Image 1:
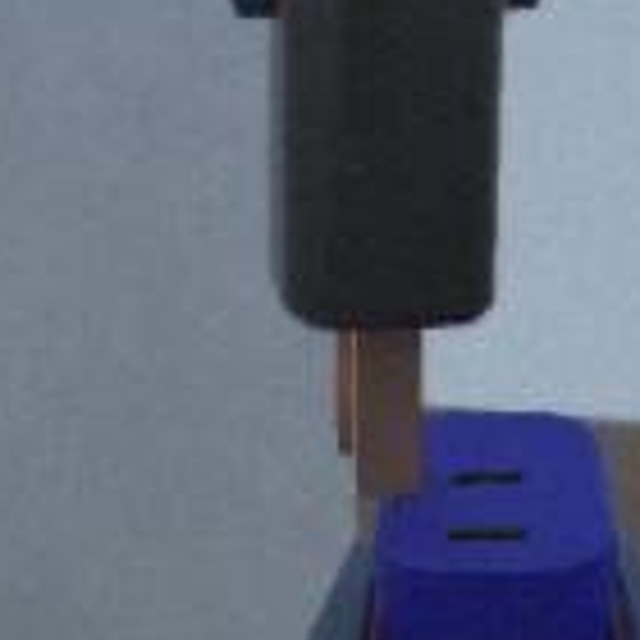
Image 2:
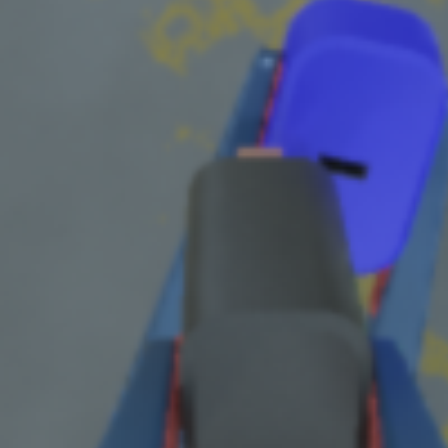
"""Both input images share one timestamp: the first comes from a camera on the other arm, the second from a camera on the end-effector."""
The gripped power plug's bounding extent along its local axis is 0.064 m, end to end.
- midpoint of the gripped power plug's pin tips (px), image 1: (376, 473)
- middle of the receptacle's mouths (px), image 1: (486, 504)
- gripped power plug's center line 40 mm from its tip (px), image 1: (379, 65)
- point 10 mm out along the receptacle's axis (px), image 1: (485, 411)
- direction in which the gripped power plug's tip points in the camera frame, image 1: [-0.04, 0.96, 0.27]
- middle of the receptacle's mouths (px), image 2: (331, 206)
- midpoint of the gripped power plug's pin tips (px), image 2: (259, 194)
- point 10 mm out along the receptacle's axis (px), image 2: (332, 238)
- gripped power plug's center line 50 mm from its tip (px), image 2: (271, 363)
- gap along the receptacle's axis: 3.2 mm
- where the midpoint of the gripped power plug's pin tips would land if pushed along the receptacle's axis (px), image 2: (260, 184)
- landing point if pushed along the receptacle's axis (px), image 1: (378, 501)
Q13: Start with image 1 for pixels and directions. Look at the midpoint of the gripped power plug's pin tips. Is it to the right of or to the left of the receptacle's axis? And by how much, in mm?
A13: left, 10.8 mm
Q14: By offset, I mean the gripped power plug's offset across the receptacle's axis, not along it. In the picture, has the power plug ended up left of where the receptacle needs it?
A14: Yes
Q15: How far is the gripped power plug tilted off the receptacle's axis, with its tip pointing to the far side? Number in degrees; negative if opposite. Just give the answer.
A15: -4
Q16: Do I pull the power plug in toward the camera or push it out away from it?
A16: Pull it in toward the camera, 1.4 mm.
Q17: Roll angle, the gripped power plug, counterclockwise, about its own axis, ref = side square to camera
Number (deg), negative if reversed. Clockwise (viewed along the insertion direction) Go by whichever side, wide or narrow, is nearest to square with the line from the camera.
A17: +9
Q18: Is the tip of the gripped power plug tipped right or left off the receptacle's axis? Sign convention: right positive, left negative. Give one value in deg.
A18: -2
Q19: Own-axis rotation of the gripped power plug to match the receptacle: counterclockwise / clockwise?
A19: clockwise
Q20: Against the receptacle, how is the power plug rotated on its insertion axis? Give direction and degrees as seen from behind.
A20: Anticlockwise 13°
